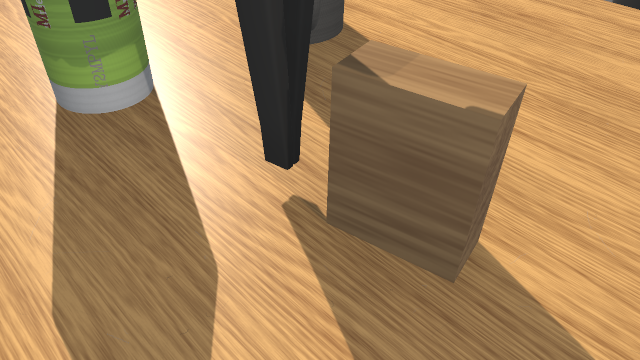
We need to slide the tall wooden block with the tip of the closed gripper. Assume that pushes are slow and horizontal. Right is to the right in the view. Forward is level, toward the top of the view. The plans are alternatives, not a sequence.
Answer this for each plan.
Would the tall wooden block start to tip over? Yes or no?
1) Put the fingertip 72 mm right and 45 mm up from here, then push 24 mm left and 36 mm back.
Yes
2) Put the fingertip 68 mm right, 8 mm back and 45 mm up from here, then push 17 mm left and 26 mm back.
Yes
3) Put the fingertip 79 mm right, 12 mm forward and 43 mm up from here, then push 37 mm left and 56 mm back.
Yes
